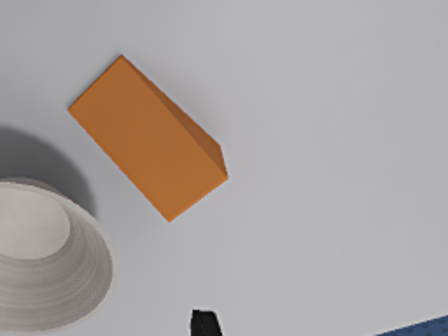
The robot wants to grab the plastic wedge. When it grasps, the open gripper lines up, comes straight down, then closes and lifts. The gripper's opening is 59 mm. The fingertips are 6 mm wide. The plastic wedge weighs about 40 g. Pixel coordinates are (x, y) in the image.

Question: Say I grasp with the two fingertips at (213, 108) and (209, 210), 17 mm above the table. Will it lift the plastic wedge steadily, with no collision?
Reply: No.
